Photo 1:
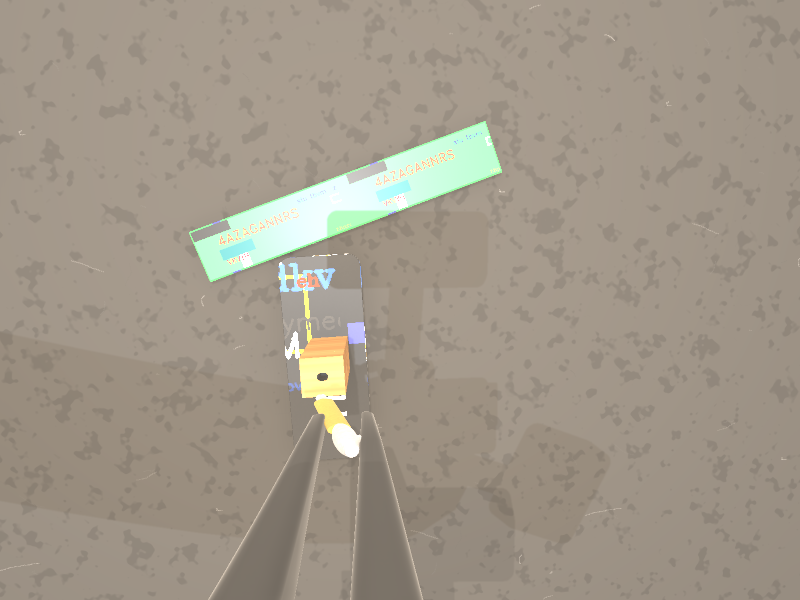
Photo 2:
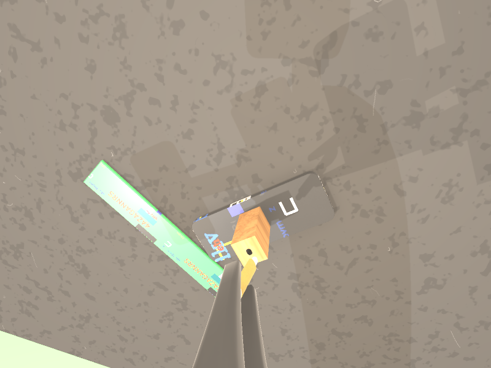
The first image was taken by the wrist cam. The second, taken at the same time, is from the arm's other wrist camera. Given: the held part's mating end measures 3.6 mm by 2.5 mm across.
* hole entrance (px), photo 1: [322, 376]
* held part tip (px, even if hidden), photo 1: [320, 397]
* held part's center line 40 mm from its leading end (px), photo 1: [344, 437]
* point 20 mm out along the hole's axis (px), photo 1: [316, 394]
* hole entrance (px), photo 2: [249, 251]
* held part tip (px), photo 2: [255, 259]
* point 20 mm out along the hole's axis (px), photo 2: [244, 275]
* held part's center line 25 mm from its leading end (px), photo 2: [242, 281]
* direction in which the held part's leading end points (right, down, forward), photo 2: [0.25, -0.14, 0.96]
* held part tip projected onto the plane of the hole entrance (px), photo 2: [256, 249]
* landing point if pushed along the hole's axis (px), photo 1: [323, 389]

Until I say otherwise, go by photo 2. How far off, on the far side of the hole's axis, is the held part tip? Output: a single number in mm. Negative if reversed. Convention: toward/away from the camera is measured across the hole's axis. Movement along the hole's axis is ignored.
-2.5

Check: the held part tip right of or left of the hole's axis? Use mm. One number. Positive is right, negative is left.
3.9

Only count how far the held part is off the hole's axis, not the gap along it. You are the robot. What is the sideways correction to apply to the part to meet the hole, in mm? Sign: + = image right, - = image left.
-3.9 mm

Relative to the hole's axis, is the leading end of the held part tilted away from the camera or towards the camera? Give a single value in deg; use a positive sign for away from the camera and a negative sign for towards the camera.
12

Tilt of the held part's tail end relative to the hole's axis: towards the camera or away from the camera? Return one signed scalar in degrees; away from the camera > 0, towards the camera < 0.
-12

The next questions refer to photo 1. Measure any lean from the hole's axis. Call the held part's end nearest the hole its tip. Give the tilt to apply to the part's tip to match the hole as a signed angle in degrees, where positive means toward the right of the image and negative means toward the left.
+13°
